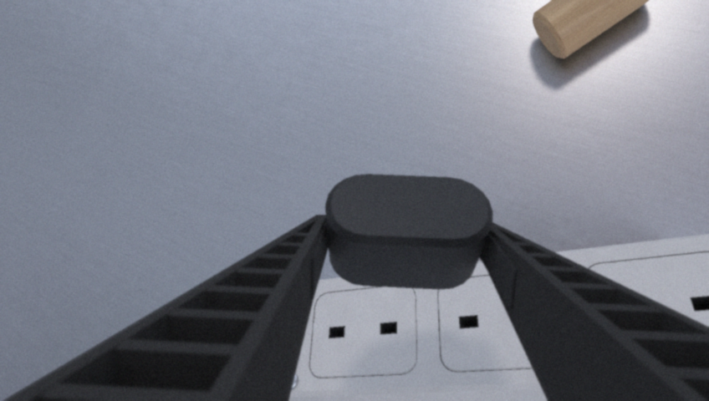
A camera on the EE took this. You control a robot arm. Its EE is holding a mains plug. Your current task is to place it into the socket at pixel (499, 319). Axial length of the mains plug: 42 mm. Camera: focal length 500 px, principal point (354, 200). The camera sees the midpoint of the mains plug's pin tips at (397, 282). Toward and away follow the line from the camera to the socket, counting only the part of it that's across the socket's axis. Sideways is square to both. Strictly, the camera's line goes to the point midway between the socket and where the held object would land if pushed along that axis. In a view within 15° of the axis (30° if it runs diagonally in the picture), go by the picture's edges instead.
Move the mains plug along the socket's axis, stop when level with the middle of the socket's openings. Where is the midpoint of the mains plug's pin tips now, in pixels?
(428, 321)
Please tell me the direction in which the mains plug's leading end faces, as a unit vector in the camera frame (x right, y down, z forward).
[0.00, 0.59, 0.81]
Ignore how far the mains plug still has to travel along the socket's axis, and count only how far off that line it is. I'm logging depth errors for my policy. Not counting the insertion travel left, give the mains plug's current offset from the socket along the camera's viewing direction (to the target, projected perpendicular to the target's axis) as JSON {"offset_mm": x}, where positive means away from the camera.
{"offset_mm": 12.8}
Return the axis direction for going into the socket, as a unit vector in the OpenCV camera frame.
[0.37, 0.51, 0.78]
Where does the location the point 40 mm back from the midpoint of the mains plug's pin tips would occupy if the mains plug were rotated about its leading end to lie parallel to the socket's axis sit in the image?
(351, 222)
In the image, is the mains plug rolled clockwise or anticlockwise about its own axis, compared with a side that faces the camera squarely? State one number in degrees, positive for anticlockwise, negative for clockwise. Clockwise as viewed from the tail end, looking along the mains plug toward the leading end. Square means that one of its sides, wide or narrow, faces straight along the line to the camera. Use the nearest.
7
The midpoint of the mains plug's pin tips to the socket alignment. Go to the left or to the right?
Right
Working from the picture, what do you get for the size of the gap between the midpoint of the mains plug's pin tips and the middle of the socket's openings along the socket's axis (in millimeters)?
39.2 mm
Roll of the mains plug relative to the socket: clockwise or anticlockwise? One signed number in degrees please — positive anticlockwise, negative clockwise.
0
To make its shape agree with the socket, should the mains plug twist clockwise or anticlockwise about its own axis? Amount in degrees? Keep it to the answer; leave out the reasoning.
0°
